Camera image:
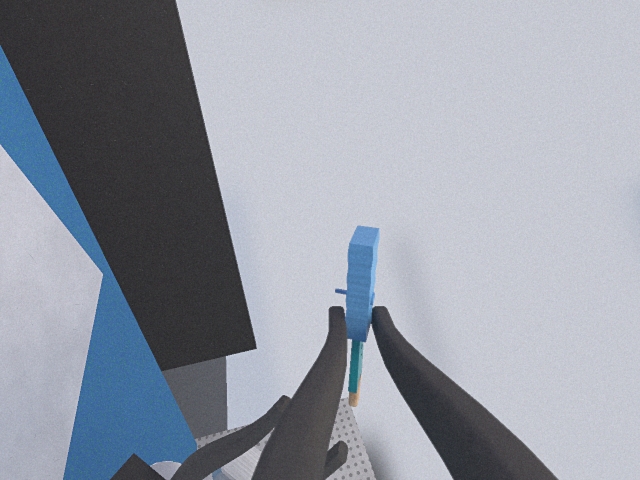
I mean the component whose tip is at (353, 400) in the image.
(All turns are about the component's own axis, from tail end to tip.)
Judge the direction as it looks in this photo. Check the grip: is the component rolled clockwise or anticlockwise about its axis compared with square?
Clockwise
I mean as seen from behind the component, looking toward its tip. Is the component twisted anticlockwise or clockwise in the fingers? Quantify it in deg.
Clockwise, 16°
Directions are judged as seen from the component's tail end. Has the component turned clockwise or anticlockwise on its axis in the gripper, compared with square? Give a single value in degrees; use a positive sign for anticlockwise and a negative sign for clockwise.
-16
